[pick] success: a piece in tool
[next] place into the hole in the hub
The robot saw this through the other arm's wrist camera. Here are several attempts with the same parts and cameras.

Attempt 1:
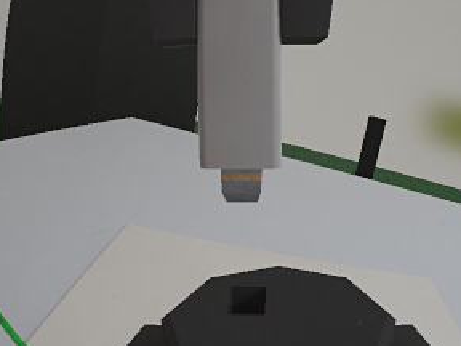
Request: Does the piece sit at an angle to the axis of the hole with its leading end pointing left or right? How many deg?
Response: 0°

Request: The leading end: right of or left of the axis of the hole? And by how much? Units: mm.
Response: 0.0 mm

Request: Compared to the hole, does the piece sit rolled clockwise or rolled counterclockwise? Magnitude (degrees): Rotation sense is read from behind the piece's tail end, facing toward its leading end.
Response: 0°

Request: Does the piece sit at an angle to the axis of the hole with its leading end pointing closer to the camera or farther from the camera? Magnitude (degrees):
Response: 0°

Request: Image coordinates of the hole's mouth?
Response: (246, 299)

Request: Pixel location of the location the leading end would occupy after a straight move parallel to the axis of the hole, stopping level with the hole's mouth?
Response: (246, 299)

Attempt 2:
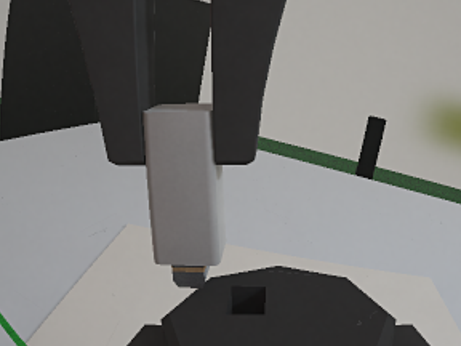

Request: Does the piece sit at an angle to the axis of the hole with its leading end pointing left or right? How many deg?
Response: 0°

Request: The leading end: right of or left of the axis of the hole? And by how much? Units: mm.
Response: 10.2 mm left

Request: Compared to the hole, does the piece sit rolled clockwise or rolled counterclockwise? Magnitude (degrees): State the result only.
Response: 0°

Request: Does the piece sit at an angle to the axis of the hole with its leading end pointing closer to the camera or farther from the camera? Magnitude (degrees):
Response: 0°

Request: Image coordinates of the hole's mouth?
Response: (246, 299)

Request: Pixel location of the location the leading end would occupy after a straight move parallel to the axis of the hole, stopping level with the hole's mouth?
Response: (194, 279)

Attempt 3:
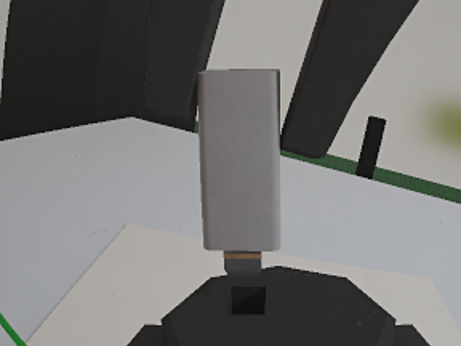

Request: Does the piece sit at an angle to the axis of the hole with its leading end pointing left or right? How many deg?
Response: 0°

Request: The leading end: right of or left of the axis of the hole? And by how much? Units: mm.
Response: 0.1 mm left

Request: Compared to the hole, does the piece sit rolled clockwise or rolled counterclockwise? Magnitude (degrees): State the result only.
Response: 0°

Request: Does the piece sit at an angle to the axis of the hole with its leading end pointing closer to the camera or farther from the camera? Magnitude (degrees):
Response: 0°

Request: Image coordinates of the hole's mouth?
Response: (246, 299)

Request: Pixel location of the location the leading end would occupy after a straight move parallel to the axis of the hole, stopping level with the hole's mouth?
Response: (246, 300)

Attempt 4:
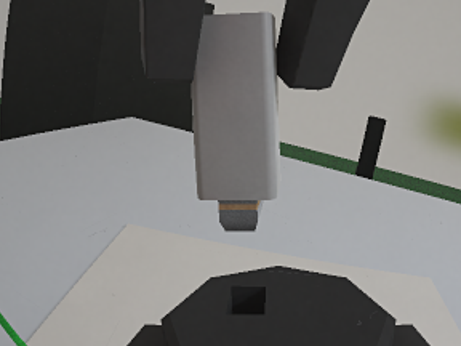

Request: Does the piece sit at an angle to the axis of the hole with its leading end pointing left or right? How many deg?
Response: 1° right

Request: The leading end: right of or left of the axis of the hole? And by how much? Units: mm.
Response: 0.3 mm left

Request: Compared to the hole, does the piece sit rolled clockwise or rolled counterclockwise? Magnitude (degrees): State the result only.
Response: 3° clockwise

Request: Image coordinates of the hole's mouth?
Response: (246, 299)

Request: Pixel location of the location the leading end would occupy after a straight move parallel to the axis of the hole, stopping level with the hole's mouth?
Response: (245, 299)

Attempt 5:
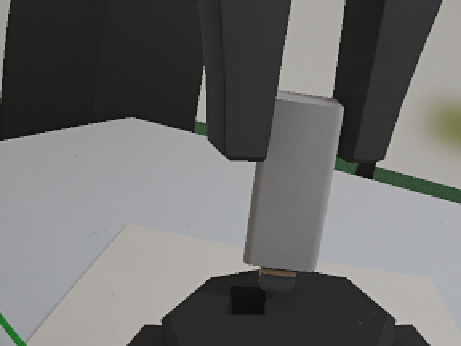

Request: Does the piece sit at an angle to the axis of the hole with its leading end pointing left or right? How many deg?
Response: 8° left

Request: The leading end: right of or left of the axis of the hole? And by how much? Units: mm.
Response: 5.3 mm right

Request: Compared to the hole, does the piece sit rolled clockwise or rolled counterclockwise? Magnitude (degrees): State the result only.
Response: 0°

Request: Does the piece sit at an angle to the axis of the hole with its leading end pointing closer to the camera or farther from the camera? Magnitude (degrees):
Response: 2° farther

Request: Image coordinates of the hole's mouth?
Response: (246, 299)

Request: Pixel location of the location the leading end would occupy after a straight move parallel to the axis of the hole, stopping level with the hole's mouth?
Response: (274, 292)

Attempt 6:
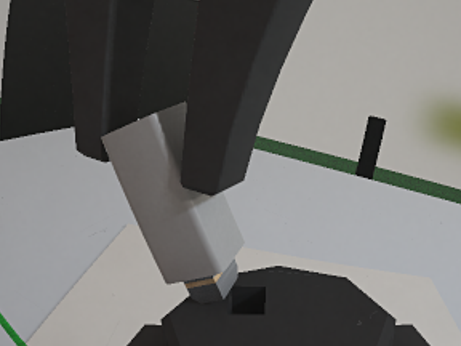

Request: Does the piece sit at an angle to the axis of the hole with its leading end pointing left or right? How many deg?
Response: 20° right

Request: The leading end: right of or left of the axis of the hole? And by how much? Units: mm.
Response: 5.1 mm left

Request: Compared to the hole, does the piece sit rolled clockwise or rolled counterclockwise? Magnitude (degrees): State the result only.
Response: 14° clockwise

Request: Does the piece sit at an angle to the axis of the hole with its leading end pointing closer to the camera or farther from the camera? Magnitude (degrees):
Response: 5° closer

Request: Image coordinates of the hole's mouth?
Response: (246, 299)

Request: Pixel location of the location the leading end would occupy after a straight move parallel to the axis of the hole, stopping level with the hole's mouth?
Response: (219, 296)

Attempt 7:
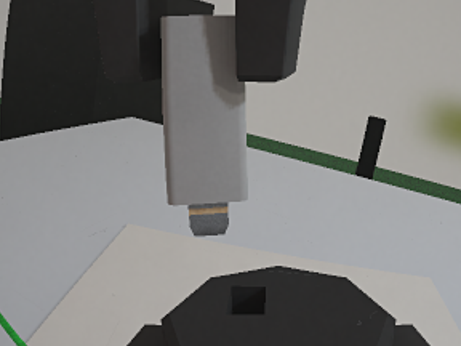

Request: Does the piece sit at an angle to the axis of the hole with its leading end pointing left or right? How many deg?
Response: 0°

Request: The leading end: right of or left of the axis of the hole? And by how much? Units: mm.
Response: 6.4 mm left

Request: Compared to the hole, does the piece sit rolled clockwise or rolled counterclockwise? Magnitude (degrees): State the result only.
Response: 12° counterclockwise

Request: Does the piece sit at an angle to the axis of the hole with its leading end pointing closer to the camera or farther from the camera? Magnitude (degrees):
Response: 2° closer

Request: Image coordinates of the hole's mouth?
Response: (246, 299)

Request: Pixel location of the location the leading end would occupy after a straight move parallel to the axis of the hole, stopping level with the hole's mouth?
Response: (213, 303)

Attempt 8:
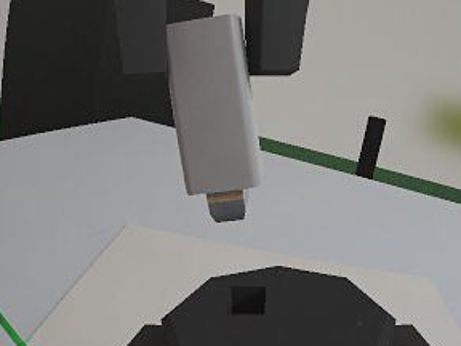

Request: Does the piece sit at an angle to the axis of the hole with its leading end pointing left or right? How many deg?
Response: 7° right

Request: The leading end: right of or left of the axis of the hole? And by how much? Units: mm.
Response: 2.2 mm left

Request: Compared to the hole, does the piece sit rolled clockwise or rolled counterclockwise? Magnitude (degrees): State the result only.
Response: 0°

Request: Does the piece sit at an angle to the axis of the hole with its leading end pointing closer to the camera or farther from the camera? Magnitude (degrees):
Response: 1° closer

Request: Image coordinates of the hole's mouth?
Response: (246, 299)

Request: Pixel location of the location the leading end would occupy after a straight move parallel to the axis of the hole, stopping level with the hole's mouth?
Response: (235, 287)
